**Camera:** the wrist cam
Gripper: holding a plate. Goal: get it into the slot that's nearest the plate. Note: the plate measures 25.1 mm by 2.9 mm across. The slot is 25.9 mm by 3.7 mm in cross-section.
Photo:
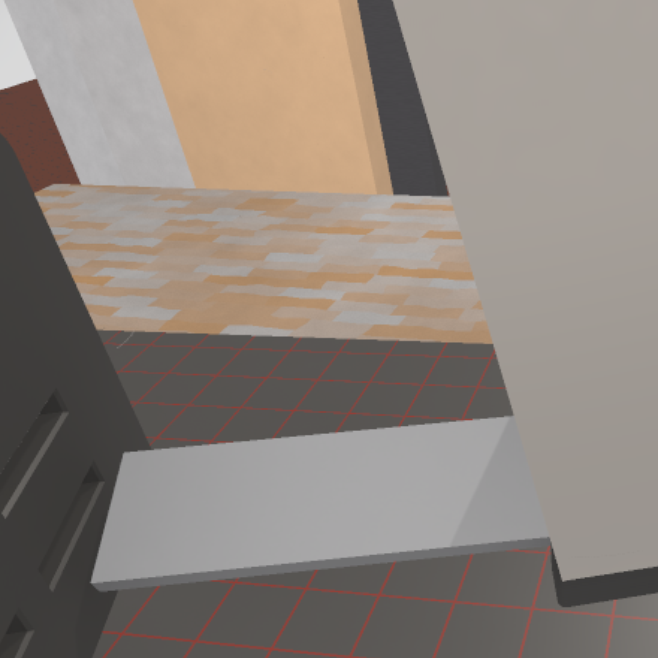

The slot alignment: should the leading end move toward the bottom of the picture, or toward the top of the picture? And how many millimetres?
0.5 mm up
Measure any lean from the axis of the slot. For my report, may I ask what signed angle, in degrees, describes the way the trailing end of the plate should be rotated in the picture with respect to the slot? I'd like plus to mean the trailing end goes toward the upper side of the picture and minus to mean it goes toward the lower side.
+2°
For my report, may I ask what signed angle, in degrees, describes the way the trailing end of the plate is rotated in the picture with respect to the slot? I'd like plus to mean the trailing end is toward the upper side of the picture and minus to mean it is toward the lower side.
-2°
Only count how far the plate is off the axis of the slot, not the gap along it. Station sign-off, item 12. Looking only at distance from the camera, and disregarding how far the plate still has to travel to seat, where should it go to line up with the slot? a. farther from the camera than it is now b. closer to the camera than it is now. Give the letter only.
b
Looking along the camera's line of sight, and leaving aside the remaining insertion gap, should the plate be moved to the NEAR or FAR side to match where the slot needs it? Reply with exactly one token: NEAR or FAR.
NEAR
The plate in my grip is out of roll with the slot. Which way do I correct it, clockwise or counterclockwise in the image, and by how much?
Clockwise, by 18°.
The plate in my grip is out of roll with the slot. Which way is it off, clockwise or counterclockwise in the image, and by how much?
Counterclockwise, by 18°.
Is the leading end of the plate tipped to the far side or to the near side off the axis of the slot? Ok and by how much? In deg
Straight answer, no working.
3° to the far side
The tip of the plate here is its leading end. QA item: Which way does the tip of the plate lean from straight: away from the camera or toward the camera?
The tip leans 3° away from the camera.
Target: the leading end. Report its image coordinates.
(111, 519)
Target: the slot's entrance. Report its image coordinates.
(74, 521)
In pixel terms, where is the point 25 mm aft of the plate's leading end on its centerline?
(264, 504)
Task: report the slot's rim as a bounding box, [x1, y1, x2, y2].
[40, 464, 102, 587]
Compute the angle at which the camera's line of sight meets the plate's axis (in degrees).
63
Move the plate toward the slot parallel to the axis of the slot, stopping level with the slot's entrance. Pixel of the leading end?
(89, 522)
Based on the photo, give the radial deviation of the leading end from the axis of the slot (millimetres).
4.6
